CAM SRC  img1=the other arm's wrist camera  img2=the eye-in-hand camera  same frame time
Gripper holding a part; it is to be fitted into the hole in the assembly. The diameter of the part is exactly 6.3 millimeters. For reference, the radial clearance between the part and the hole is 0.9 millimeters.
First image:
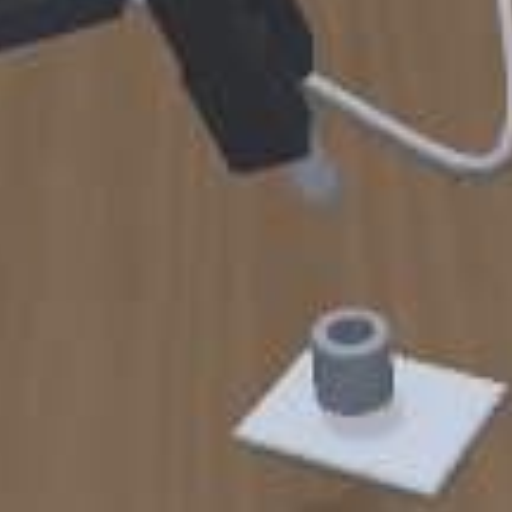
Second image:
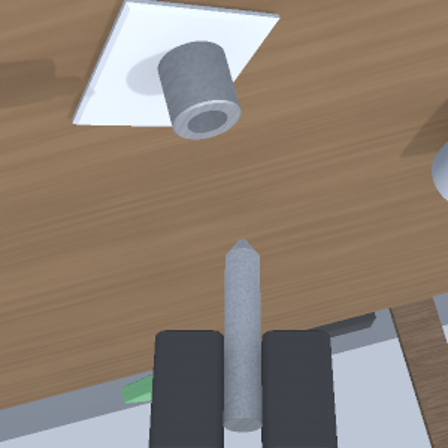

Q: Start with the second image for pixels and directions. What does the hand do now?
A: Swing the part's tail end 12° to the right and 18° further from the camera, pivoting on its tip. Shift the part 2.6 mm further from the camera. Then slide it straight in.
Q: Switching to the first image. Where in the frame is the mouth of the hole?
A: (350, 330)
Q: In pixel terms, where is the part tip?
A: (326, 199)
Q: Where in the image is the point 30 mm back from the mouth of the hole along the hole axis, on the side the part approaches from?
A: (341, 179)
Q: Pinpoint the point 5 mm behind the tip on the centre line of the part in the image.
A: (315, 178)
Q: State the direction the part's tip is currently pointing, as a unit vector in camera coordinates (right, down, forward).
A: [0.30, 0.71, 0.64]
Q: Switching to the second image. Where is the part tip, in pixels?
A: (242, 241)
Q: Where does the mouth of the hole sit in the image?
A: (207, 121)
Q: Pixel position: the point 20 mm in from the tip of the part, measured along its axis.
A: (242, 336)
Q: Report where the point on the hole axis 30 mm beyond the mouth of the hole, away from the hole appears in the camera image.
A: (246, 265)
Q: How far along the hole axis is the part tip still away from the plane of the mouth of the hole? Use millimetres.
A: 26.2 mm
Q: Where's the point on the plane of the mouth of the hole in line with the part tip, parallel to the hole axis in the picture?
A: (208, 114)
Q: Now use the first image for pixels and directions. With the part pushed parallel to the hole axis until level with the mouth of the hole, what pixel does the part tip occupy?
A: (334, 330)
